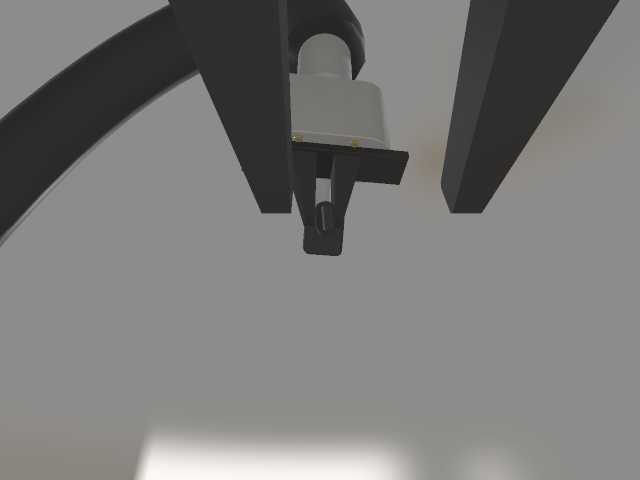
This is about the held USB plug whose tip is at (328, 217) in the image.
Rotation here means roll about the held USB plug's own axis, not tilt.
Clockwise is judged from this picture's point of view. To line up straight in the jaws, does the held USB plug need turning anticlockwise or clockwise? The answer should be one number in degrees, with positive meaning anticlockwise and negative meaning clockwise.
-10
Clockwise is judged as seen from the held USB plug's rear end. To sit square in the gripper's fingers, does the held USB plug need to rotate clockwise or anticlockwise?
Anticlockwise
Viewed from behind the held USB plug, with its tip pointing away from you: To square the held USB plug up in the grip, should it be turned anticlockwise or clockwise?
Anticlockwise
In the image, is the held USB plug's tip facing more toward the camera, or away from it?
Toward
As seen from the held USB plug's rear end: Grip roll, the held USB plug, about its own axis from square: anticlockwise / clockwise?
Clockwise
